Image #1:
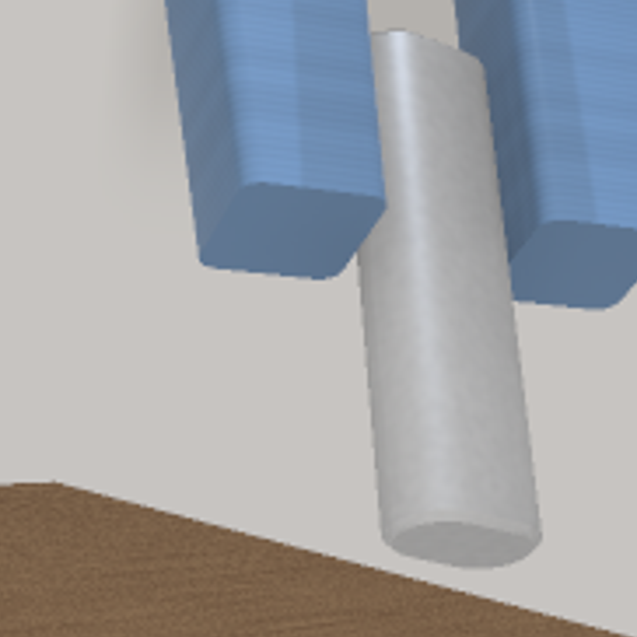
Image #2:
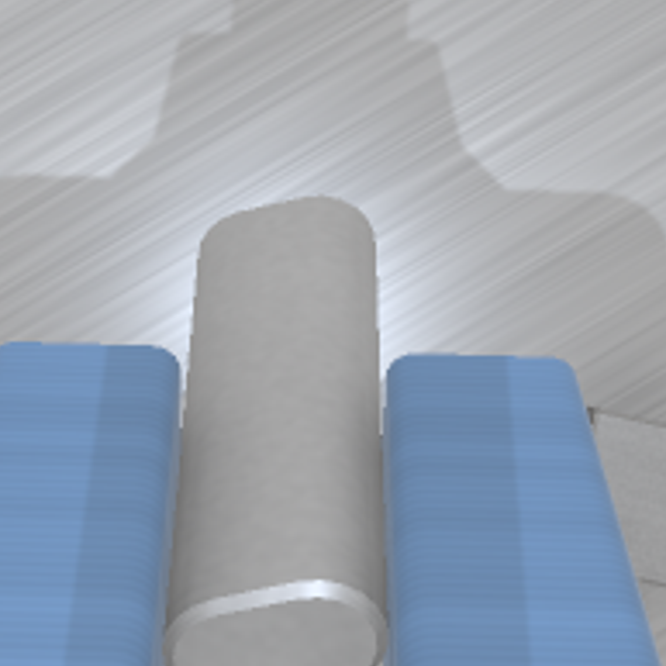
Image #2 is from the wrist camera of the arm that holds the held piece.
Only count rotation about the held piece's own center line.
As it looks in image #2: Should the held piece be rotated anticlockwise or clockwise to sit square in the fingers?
Clockwise

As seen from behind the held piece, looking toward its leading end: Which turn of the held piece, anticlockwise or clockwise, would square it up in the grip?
Clockwise
